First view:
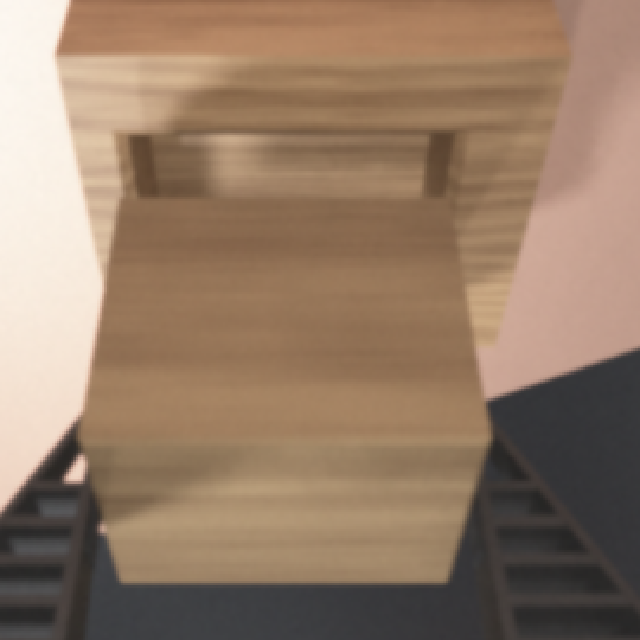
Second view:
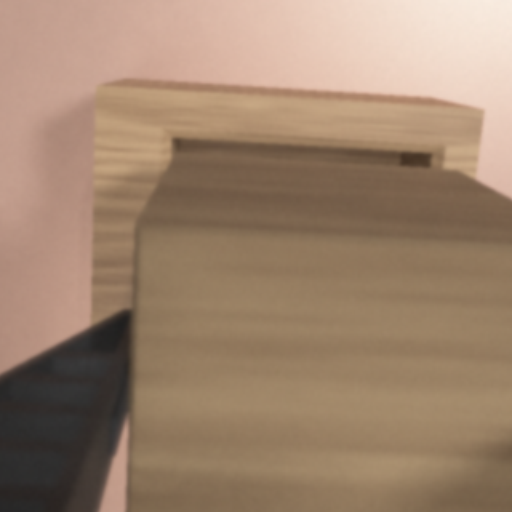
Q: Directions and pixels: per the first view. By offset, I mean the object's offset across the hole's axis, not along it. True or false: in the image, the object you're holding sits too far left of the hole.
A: True
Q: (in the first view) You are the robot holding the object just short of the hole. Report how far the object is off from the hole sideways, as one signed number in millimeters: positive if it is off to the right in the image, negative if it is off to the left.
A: -1.1 mm
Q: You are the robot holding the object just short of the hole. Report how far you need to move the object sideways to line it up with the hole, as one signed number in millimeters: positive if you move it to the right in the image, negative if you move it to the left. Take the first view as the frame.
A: +1.1 mm
